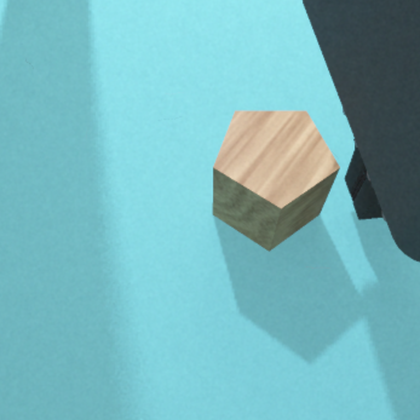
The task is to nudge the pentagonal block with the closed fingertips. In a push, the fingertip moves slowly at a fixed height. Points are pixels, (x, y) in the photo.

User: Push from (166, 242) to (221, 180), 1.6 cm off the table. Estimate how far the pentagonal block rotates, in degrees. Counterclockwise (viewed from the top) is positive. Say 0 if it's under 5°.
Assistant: -36
